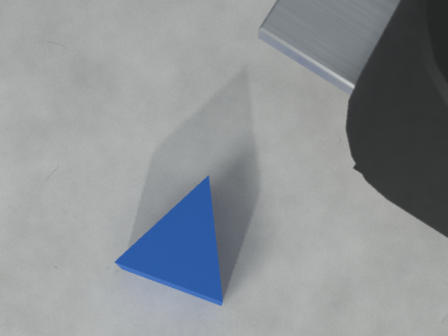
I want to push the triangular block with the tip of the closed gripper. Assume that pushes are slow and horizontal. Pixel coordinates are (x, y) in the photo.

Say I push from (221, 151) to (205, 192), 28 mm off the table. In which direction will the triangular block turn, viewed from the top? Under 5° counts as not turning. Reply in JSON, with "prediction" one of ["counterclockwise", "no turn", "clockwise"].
{"prediction": "no turn"}
